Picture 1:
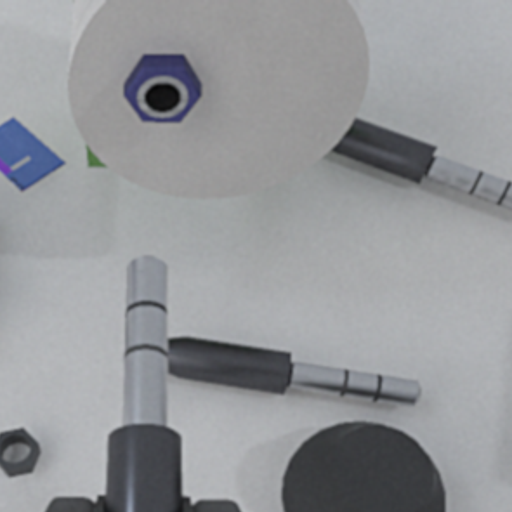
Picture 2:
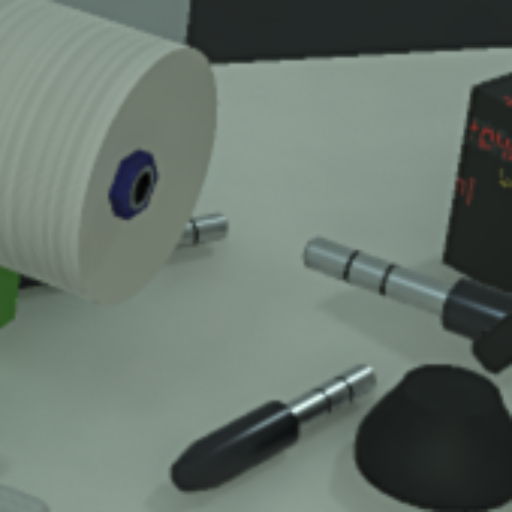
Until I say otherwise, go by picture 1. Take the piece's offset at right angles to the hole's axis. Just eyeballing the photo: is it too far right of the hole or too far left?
It's too far left.
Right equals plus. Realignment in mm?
2.3 mm
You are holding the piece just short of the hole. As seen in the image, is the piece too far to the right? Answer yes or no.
No
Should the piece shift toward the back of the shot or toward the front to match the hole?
Toward the back
